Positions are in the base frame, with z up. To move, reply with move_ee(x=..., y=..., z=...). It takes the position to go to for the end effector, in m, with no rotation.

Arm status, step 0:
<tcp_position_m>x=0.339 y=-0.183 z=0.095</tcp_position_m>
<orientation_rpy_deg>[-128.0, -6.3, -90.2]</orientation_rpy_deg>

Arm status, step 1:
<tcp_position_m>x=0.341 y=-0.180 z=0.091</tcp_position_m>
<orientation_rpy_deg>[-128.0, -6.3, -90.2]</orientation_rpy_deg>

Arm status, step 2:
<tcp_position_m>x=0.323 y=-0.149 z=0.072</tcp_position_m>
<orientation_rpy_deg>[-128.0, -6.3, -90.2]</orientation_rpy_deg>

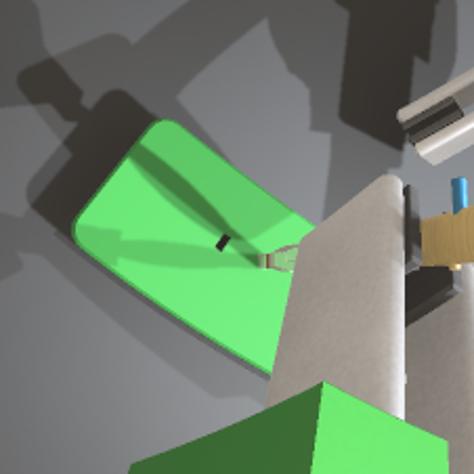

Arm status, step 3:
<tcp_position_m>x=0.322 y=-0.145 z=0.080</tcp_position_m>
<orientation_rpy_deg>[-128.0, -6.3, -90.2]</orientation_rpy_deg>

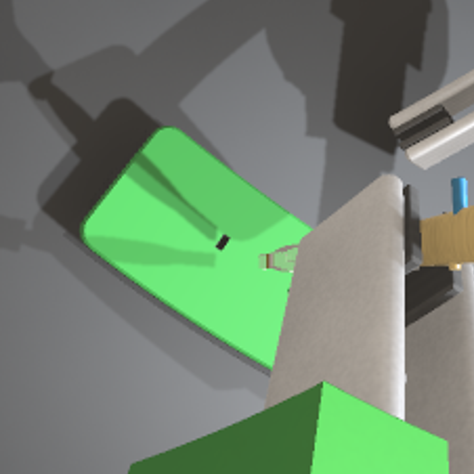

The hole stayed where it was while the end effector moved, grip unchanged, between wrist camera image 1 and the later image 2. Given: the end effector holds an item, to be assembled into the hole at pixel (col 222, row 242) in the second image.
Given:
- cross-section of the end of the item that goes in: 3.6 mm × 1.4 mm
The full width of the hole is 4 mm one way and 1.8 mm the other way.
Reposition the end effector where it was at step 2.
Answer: move_ee(x=0.323, y=-0.149, z=0.072)
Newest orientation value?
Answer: [-128.0, -6.3, -90.2]
